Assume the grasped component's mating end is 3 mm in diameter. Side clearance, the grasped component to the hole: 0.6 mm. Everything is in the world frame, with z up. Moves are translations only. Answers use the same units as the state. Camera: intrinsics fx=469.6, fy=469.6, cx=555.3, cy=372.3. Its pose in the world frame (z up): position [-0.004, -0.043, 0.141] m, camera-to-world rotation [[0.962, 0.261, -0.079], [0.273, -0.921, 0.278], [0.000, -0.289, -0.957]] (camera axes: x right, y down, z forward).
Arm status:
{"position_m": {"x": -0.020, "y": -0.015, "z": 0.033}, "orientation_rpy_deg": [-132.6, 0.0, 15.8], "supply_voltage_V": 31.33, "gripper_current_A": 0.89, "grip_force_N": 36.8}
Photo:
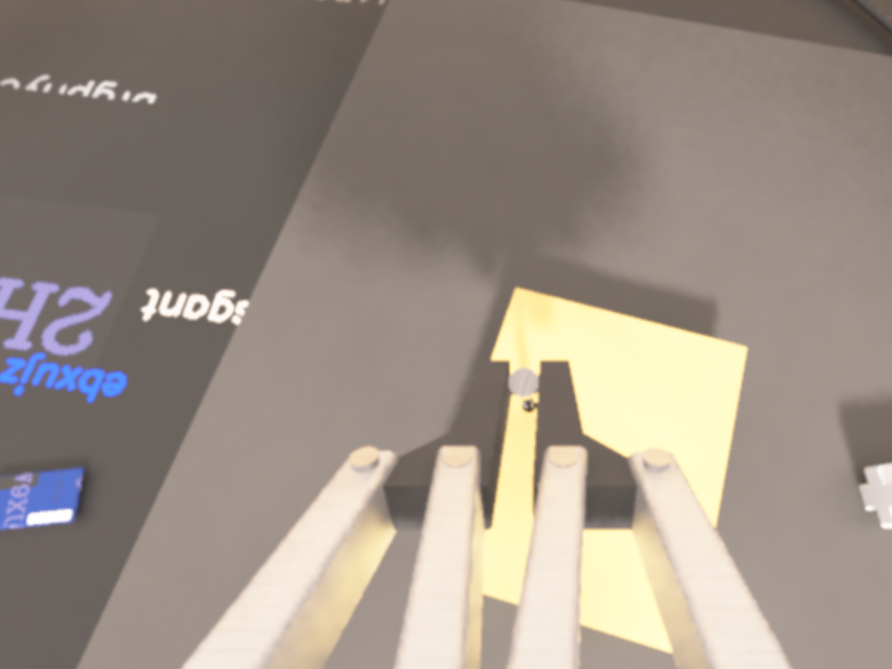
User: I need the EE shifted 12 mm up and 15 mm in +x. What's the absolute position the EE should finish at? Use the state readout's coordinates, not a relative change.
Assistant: {"x": -0.005, "y": -0.015, "z": 0.045}

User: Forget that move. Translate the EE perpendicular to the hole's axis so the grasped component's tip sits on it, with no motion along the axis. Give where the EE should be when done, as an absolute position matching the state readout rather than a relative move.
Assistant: {"x": -0.020, "y": -0.015, "z": 0.033}
